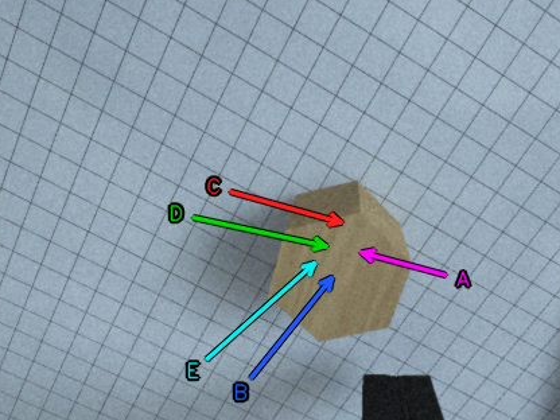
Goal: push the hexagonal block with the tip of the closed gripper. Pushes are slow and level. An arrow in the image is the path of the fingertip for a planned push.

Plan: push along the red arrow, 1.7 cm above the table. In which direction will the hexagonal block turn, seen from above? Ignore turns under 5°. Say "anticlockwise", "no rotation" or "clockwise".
clockwise
